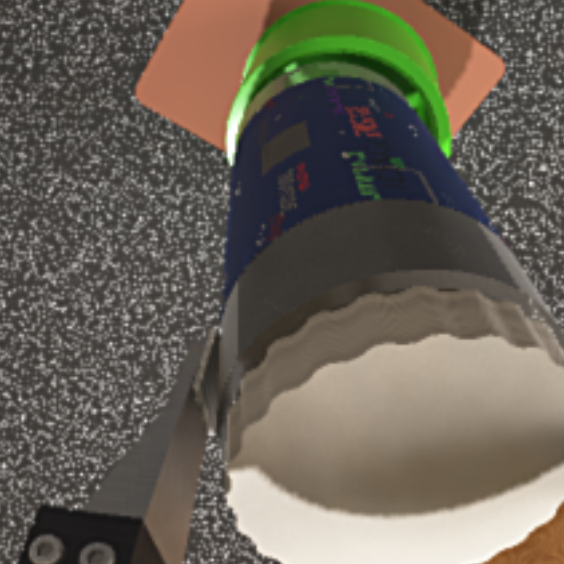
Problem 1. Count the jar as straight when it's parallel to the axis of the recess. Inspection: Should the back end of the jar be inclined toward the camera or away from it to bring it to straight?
The back end should be inclined 3° away from the camera.
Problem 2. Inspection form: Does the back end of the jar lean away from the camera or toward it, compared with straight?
The back end leans 3° toward the camera.
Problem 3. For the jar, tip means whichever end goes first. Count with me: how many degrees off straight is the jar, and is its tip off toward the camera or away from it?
3 degrees, away from the camera.
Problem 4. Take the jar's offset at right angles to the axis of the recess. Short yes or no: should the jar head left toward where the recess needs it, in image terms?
No
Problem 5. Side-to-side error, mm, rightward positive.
-3.6 mm
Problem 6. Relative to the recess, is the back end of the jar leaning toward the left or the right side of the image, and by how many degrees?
Toward the right side, 7 degrees
